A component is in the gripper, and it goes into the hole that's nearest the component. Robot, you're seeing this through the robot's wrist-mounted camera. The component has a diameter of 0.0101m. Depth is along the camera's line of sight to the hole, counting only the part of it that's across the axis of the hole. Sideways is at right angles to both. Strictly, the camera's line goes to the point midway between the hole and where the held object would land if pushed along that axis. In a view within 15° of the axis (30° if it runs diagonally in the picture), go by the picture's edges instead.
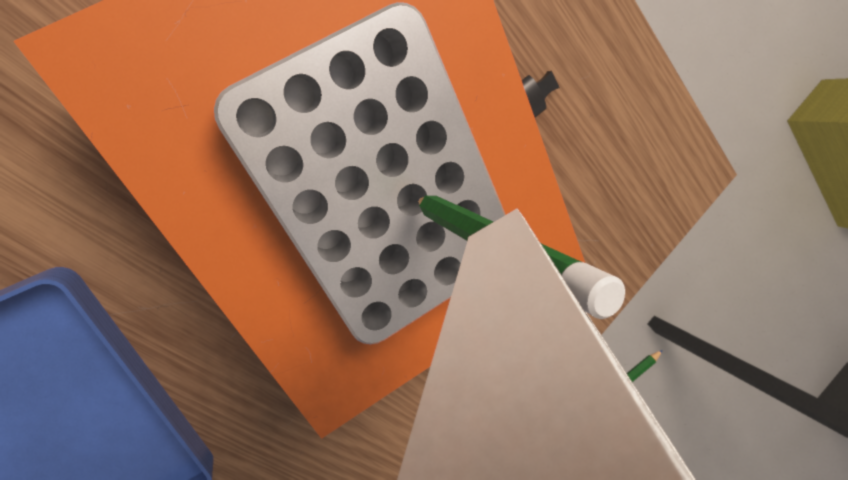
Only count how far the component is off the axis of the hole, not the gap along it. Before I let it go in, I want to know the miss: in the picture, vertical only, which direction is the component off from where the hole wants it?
Up
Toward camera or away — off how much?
1.0 mm away from the camera.
